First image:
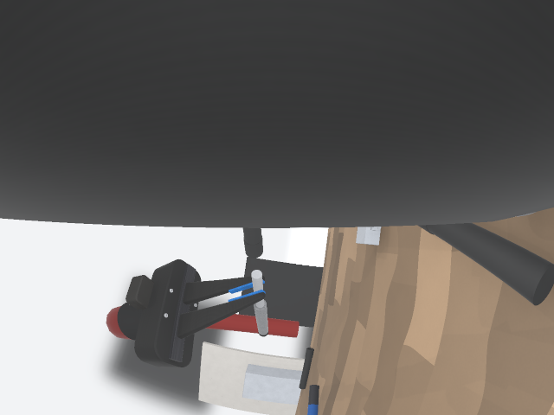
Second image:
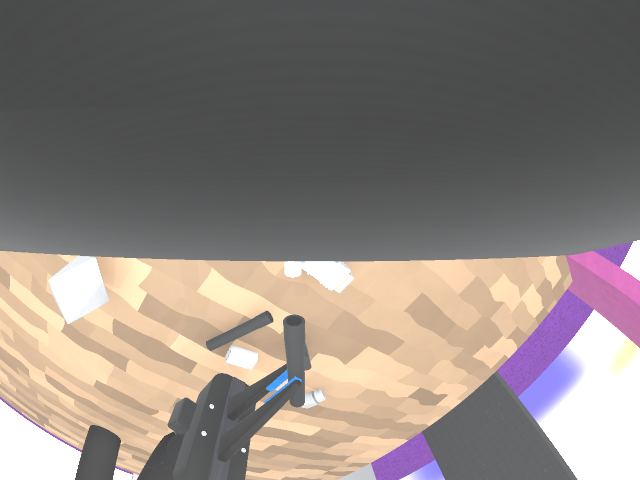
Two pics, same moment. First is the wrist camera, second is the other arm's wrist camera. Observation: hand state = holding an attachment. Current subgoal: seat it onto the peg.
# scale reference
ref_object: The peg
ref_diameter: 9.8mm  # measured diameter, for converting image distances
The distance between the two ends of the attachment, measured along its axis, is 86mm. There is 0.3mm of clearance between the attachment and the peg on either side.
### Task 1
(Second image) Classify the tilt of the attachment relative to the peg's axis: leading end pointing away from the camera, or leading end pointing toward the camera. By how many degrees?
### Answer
0°
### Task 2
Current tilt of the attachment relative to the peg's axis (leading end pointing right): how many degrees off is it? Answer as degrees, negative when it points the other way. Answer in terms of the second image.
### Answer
0
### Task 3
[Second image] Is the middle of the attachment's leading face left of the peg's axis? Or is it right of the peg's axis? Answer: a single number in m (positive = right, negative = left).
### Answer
0.000
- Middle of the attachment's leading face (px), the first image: (254, 251)
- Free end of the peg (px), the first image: (256, 274)
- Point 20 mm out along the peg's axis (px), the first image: (255, 261)
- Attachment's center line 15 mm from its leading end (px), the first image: (253, 238)
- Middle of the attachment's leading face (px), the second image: (294, 320)
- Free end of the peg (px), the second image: (292, 273)
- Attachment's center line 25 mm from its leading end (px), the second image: (295, 349)
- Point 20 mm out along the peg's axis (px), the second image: (293, 302)
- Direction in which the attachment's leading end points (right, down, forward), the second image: [0.02, -0.94, -0.34]
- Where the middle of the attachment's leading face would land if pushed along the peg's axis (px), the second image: (292, 273)
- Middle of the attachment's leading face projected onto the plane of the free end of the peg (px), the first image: (256, 274)
